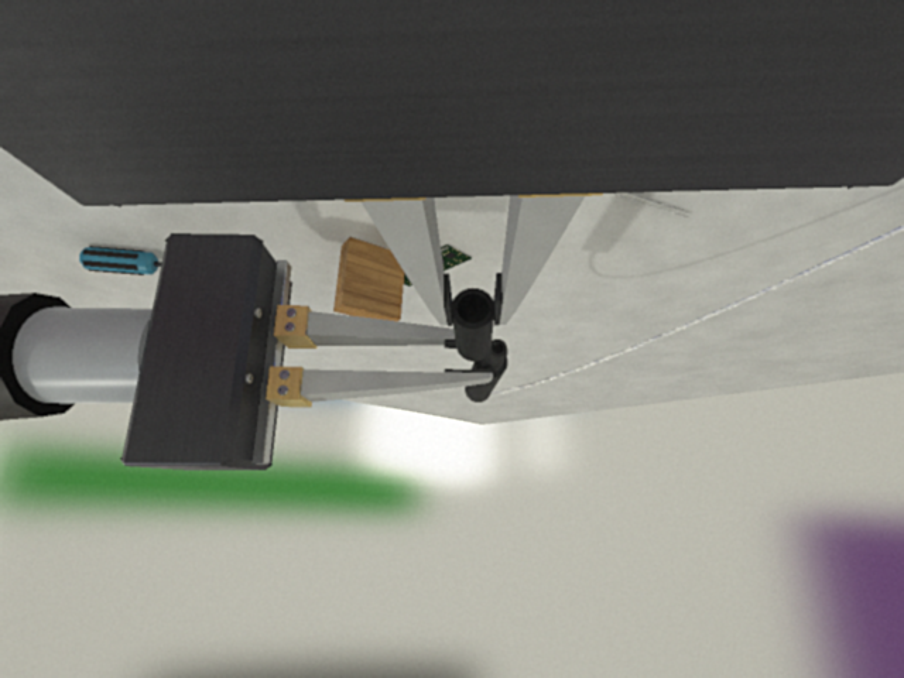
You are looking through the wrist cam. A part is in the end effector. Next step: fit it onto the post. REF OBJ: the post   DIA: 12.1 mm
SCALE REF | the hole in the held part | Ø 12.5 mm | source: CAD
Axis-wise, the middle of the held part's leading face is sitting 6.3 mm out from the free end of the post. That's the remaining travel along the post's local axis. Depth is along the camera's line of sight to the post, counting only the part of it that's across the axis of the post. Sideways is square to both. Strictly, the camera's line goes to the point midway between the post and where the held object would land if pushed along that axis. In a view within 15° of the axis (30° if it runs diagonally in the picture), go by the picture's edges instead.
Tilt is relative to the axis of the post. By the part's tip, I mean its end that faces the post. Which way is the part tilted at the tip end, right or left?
Right
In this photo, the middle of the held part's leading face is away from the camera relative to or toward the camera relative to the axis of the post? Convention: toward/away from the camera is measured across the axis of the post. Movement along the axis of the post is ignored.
toward
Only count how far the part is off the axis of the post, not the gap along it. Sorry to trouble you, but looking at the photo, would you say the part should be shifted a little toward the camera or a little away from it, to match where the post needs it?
away
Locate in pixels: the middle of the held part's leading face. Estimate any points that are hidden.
(473, 344)
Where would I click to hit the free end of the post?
(497, 347)
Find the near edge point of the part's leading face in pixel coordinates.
(467, 360)
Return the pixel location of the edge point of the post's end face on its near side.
(494, 356)
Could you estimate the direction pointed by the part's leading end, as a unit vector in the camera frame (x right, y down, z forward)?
[0.05, 0.30, 0.95]
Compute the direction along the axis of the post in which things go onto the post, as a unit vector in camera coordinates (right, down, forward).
[-0.04, 0.30, 0.95]
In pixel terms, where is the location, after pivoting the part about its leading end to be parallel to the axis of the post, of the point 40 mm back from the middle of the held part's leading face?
(481, 316)
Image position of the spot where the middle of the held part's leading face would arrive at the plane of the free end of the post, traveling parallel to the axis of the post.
(472, 348)
